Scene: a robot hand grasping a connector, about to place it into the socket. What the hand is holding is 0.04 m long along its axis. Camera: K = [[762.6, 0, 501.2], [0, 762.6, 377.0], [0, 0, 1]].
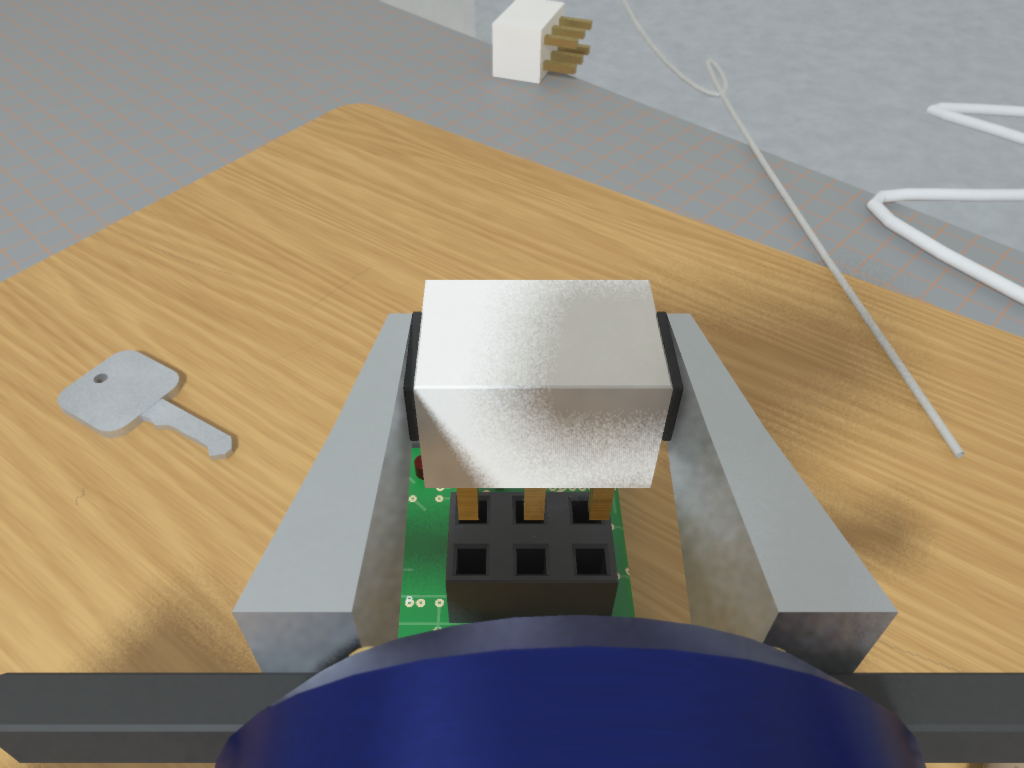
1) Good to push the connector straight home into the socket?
Yes. It's lined up and straight, so push it straight in.
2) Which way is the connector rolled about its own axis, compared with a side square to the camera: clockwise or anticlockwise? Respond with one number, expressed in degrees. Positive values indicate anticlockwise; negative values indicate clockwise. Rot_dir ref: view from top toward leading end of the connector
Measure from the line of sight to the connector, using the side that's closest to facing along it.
4
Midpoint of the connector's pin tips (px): (532, 485)
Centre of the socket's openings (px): (530, 533)
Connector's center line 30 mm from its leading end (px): (538, 373)
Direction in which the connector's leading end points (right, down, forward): [0.00, 0.71, 0.71]
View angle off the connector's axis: 37 degrees
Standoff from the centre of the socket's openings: 16.3 mm
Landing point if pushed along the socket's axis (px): (530, 533)
